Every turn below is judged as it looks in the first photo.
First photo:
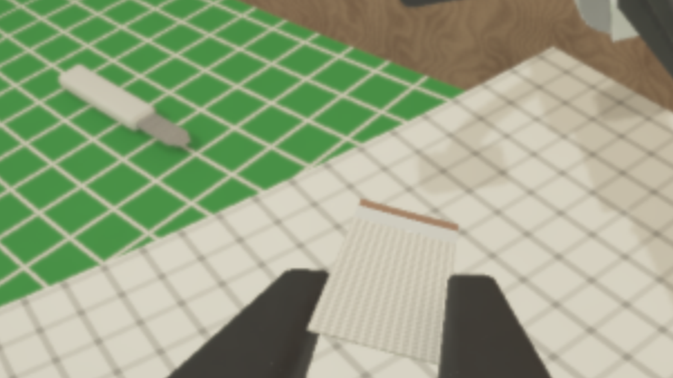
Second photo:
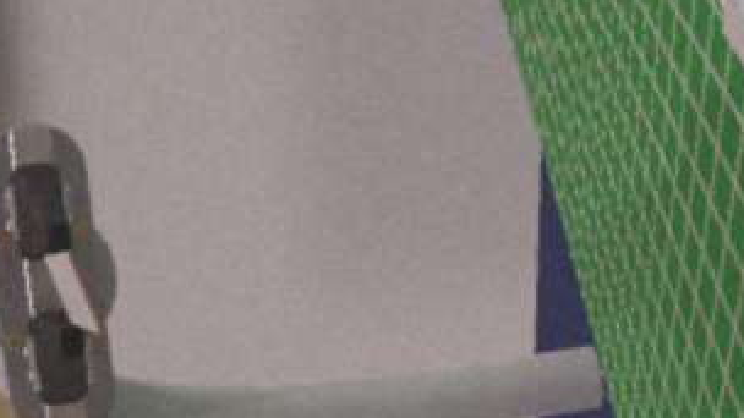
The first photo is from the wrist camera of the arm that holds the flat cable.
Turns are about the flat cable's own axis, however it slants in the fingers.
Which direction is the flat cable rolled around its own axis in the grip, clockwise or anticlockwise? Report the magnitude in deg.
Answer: clockwise, 15 degrees
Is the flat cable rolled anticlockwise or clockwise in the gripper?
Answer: clockwise
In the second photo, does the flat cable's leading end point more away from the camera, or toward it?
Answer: toward
